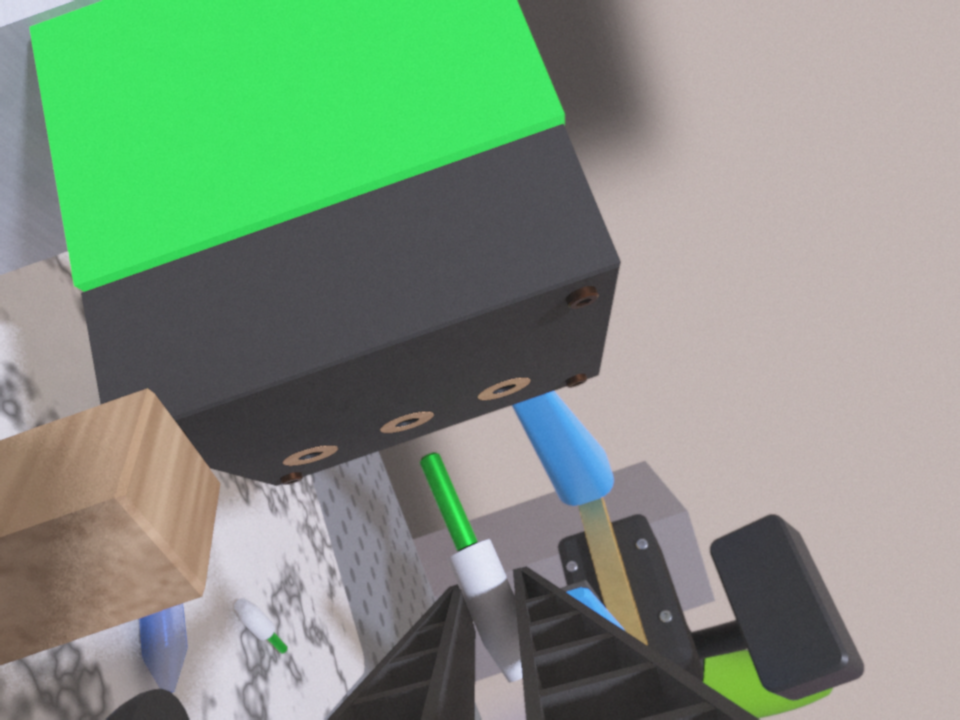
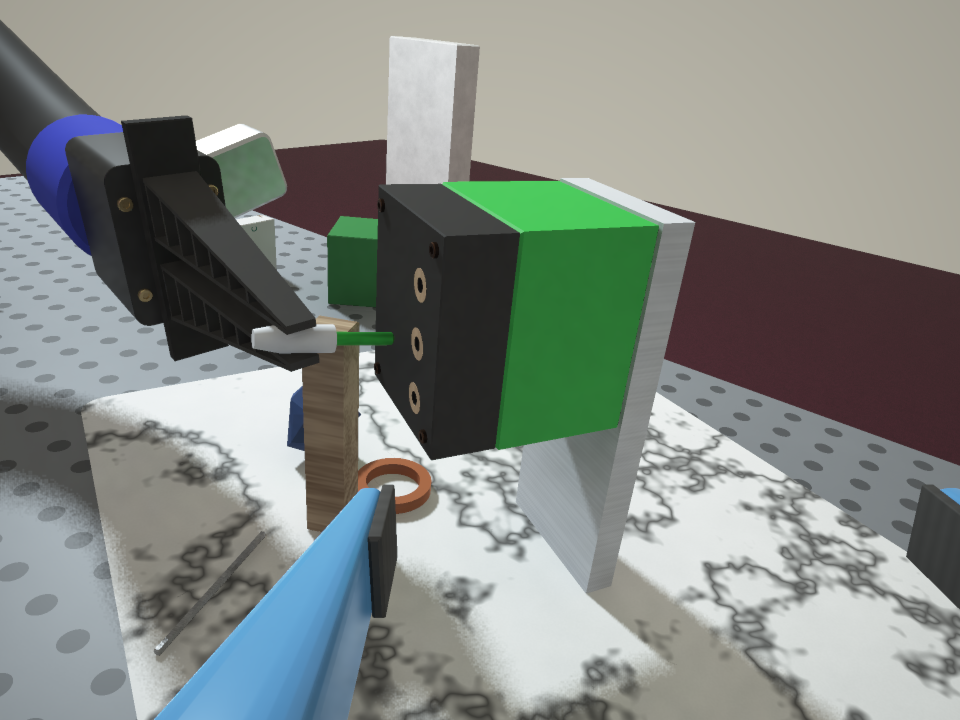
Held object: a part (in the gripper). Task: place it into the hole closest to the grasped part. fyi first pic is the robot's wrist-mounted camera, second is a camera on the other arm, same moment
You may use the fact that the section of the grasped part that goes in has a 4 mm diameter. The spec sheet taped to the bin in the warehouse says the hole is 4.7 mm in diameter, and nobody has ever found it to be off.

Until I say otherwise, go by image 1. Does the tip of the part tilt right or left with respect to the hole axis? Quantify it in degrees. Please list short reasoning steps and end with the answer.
Tip at (428, 455)
30 mm back along its center line: (497, 616)
If it were straight, that would be at (479, 623)
The difference has a component of 19.3 px right
At about 5.97 px/mm, that's 19.3 / 5.97 = 3.2 mm
Its back end leans asin(3.2 / 30) = 6° that way, so its tip points left
Final answer: left, 6 deg
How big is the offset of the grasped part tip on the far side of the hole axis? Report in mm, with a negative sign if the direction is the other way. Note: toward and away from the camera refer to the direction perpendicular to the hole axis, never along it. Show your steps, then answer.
Image 1: tip at (428, 455), hole at (407, 422)
Image 2: tip at (392, 338), hole at (417, 344)
Let g be the gap along the axis, d the offset away from image 1's camera, and s the offset to the right in image 1
s ≈ 1.9 mm
In image 1 it looks 6.8 mm out along the axis: 0.97 g + 0.24 d = 6.8
In image 2 it looks -2.4 mm across the axis (down is positive): 0.57 d - 0.82 s = -2.4
Solving: g = 7.4 mm, d = -1.5 mm
Final answer: -1.5
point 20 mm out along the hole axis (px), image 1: (438, 527)
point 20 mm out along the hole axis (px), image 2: (352, 351)
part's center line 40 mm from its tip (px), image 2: (253, 338)
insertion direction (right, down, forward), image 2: [0.90, -0.12, 0.41]
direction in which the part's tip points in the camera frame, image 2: [0.89, -0.02, 0.45]
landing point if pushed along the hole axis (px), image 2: (416, 336)
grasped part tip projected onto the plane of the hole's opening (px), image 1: (416, 417)
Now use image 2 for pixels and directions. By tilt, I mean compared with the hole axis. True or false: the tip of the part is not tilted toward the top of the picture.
True
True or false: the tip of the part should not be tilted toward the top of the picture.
False
